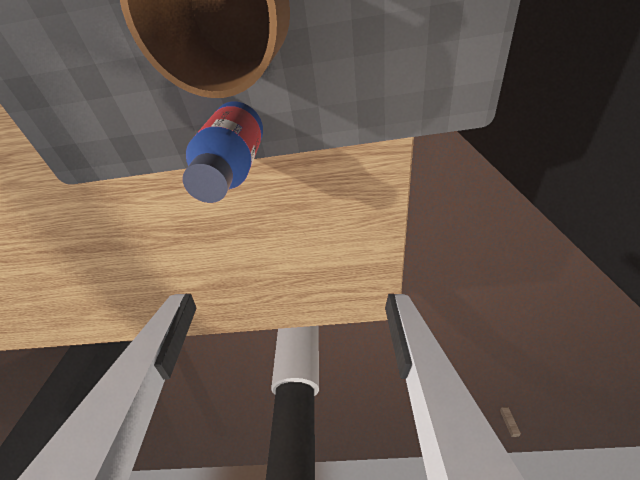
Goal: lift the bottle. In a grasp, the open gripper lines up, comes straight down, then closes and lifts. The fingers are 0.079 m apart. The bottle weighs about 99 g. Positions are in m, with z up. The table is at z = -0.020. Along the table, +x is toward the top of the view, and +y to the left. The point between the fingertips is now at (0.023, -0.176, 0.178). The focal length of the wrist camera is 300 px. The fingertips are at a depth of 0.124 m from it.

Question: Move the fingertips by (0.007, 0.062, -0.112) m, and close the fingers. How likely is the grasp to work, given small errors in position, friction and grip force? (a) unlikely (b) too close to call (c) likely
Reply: c

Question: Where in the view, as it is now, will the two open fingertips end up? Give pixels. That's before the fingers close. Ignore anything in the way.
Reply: (152, 164) and (268, 165)

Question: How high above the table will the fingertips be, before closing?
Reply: 0.085 m

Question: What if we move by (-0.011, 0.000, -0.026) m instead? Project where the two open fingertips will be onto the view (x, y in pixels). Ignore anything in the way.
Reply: (216, 274) and (373, 274)

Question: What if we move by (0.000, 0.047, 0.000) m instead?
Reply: (79, 301) and (272, 301)

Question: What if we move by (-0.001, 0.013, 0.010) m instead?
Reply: (154, 323) and (358, 323)

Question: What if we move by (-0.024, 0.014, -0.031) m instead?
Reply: (199, 284) and (345, 285)

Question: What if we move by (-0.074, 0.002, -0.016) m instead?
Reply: (232, 358) and (361, 358)

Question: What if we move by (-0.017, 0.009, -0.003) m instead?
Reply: (186, 320) and (360, 319)

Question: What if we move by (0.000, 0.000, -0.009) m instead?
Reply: (200, 284) and (382, 284)

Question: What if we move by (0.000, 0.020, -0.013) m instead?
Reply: (159, 276) and (336, 277)
